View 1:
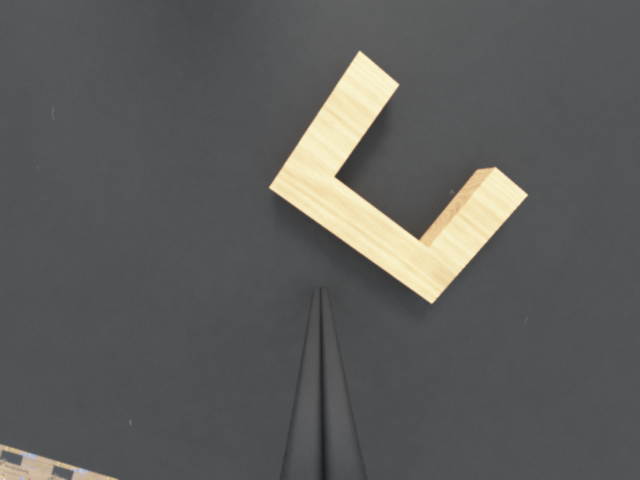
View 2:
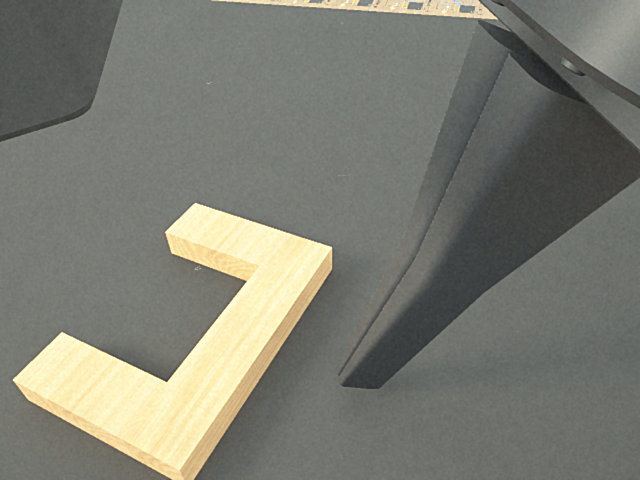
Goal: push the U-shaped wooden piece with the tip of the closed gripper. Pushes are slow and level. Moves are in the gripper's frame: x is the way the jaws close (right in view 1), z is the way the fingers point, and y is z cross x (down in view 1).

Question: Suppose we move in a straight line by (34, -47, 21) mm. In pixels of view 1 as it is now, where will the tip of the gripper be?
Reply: (387, 200)

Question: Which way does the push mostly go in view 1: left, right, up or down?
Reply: up

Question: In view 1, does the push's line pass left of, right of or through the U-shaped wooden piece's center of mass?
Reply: Through it

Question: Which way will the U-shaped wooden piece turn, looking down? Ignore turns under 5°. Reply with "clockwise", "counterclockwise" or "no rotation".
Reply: no rotation
